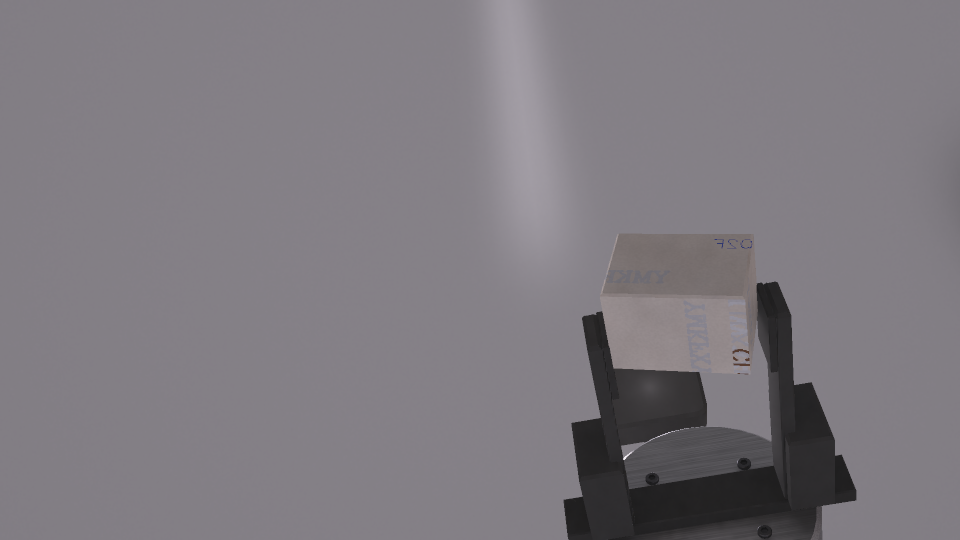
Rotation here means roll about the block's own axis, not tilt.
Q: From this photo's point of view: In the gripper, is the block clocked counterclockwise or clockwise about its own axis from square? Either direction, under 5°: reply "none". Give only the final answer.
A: clockwise
